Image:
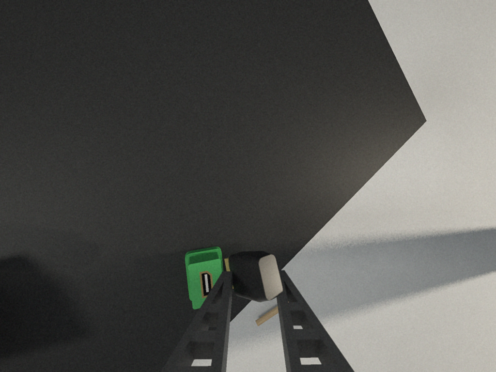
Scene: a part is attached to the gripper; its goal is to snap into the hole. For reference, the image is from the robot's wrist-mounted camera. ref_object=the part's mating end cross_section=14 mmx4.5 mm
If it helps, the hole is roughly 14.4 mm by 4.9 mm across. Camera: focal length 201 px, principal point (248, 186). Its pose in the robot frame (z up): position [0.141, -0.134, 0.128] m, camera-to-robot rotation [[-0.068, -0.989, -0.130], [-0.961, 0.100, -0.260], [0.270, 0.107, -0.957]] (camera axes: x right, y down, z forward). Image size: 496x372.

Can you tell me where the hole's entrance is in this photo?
(206, 284)
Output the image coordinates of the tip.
(230, 271)
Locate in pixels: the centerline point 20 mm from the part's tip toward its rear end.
(253, 274)
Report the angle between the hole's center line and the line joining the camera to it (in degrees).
32
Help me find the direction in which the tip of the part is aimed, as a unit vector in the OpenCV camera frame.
[-0.56, 0.28, 0.78]
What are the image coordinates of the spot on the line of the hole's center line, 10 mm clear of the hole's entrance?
(208, 294)
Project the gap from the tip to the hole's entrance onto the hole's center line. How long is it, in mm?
19 mm
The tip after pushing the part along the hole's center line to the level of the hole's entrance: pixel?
(224, 255)
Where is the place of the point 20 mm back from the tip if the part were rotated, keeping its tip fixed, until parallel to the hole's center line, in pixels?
(239, 296)
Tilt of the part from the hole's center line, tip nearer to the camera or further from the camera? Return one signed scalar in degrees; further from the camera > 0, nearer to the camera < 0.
18
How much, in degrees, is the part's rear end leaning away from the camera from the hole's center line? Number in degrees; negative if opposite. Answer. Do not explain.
-18
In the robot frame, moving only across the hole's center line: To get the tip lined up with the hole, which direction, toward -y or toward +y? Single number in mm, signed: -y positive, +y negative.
-12
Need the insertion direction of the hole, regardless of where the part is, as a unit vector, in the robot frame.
[0.00, 0.00, -1.00]
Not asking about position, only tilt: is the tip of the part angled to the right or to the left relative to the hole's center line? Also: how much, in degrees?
23° left
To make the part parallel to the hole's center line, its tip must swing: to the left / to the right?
Right
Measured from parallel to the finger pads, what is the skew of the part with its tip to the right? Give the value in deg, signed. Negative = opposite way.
-35
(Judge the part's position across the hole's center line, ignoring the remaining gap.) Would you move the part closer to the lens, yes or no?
No
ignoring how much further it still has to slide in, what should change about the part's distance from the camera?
make it farther
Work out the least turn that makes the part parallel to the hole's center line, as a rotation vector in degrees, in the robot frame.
[-22, -20, 0]
